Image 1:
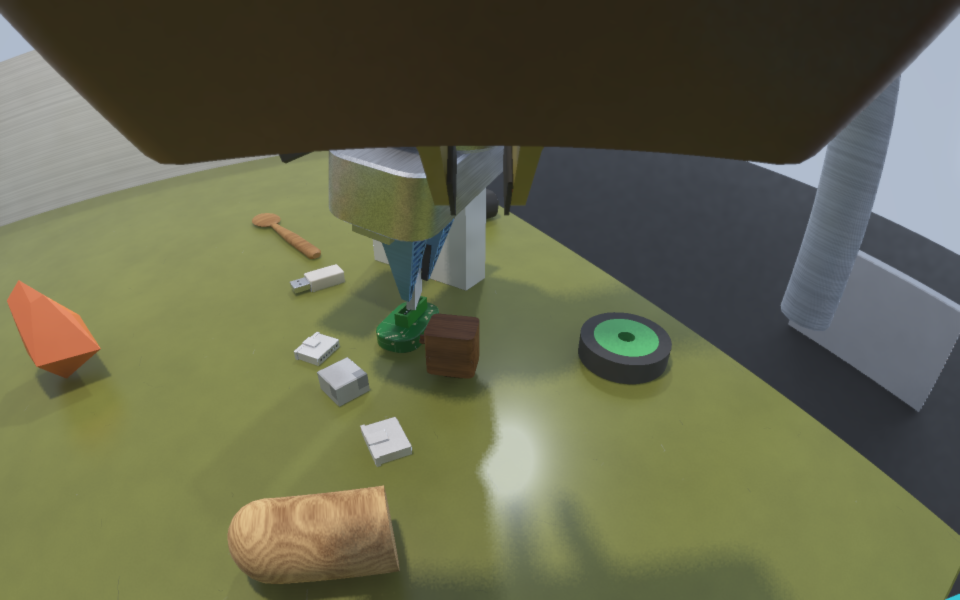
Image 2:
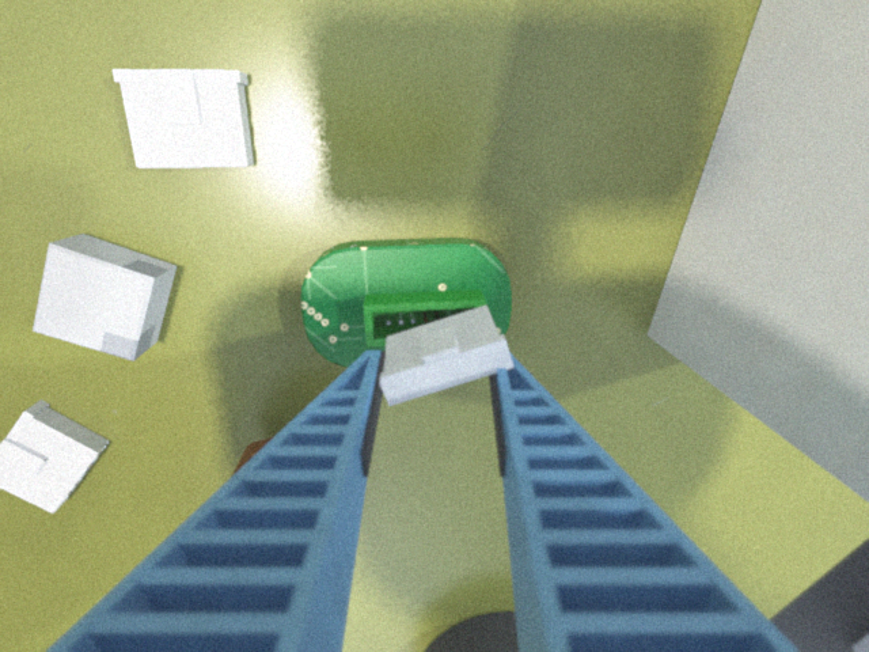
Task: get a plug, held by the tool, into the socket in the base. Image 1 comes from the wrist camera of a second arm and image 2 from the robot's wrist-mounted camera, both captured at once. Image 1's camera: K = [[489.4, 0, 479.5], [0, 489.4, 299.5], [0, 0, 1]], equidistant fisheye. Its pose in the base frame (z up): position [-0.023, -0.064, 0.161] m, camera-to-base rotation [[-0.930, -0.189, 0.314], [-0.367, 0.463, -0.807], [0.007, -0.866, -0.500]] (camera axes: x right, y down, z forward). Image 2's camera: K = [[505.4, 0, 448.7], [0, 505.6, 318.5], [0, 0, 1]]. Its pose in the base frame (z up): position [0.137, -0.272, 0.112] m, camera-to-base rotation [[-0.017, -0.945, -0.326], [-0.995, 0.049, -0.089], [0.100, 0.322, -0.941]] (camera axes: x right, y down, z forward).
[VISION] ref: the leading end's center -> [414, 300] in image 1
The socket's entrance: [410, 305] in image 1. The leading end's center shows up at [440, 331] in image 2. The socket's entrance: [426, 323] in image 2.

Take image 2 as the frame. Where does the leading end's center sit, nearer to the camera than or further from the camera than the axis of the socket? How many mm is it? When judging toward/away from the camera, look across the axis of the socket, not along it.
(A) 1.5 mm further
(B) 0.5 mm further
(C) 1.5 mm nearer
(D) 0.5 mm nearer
A
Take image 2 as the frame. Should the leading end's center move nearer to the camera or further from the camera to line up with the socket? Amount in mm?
1.5 mm nearer
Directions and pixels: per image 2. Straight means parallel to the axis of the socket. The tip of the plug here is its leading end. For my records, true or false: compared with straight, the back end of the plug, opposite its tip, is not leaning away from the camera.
False
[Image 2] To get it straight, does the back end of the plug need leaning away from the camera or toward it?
Toward the camera
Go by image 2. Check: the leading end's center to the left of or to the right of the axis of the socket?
Right
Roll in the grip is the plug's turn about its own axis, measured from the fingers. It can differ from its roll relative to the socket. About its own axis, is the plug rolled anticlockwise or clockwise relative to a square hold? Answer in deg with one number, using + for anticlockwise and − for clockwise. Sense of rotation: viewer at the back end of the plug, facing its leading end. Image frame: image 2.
17
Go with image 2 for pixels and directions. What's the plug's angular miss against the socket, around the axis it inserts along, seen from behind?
17 degrees counterclockwise
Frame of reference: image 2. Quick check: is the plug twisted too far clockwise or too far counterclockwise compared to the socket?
counterclockwise
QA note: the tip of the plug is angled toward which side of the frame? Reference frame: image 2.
Right
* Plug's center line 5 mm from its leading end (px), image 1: [414, 293]
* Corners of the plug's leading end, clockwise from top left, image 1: [413, 290], [421, 291], [415, 310], [406, 309]
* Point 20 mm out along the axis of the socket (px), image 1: [408, 274]
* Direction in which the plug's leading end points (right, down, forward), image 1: [-0.06, 0.84, 0.54]
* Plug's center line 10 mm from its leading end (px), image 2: [443, 354]
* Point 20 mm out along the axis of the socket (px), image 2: [433, 364]
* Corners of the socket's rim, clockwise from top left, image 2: [371, 312], [478, 307], [478, 333], [373, 339]
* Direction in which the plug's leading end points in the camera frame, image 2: [-0.08, -0.38, 0.92]
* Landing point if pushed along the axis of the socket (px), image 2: [439, 327]
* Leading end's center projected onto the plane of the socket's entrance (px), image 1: [414, 303]
